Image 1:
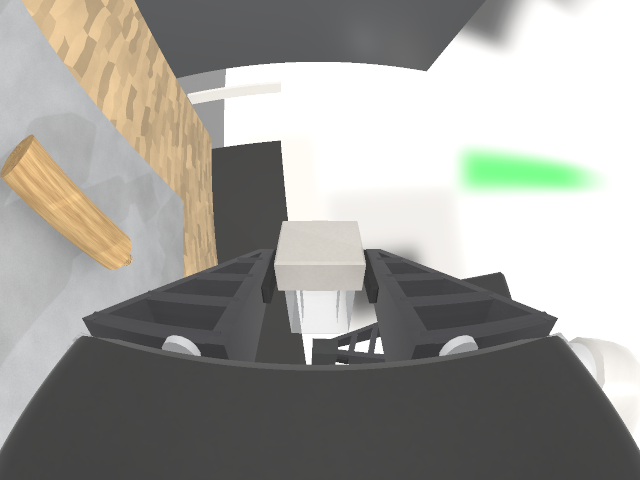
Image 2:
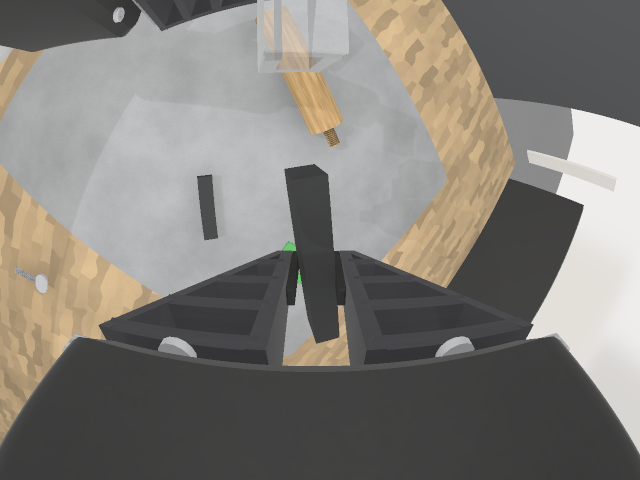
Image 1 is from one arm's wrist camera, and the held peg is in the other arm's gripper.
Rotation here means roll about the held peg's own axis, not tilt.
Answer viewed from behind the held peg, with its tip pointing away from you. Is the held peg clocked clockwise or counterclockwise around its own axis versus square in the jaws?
clockwise
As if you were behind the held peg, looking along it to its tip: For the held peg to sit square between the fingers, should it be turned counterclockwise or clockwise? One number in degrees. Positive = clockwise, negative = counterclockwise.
-15
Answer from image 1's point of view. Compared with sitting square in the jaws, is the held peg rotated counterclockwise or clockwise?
counterclockwise
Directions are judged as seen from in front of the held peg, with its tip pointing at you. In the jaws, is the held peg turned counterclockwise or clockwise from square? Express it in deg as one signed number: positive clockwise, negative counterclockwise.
-15
